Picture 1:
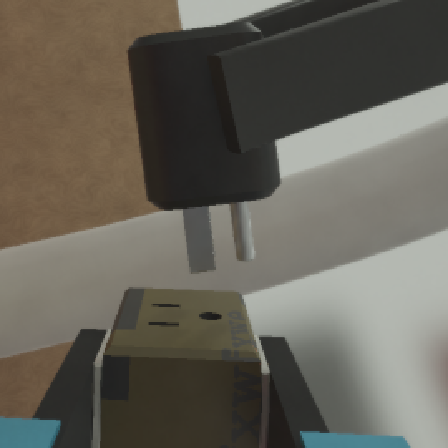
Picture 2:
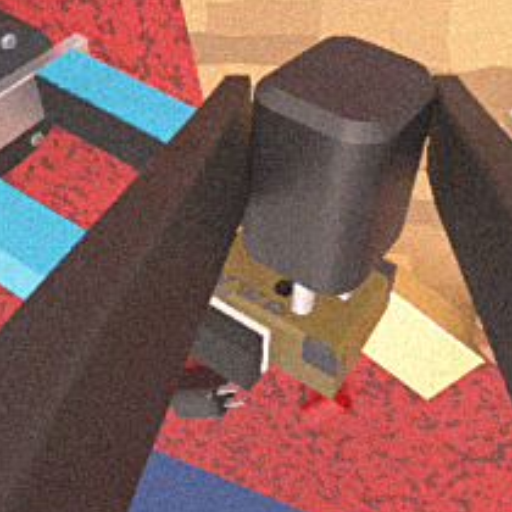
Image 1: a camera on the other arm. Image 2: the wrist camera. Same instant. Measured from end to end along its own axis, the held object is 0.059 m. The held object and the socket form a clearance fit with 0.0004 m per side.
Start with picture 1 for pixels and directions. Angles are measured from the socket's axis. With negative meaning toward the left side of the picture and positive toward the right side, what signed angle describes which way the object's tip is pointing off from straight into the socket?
+9.3°
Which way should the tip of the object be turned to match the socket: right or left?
Left
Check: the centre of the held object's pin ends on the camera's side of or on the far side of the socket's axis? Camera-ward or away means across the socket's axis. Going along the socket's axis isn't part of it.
far side
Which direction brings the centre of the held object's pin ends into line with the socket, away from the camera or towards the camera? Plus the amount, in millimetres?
towards, 10.7 mm
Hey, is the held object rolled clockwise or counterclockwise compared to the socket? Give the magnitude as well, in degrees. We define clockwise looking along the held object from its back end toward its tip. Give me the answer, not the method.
clockwise, 1.9°
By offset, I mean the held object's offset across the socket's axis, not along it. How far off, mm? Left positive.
-8.8 mm
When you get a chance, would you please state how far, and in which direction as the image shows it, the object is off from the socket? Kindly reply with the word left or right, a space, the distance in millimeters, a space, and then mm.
right 8.8 mm
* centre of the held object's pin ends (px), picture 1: [223, 262]
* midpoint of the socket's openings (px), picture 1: [186, 315]
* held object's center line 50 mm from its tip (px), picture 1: [197, 69]
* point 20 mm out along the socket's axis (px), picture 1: [188, 232]
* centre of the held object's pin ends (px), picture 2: [315, 292]
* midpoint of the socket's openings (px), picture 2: [297, 271]
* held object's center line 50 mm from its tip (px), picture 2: [345, 115]
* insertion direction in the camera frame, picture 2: [-0.08, 0.72, 0.69]
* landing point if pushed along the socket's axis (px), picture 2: [313, 316]
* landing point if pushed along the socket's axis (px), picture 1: [221, 302]
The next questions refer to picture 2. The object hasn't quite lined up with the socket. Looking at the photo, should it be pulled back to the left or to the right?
It should be pulled back to the left.
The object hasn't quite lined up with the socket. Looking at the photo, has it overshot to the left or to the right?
It has overshot to the right.
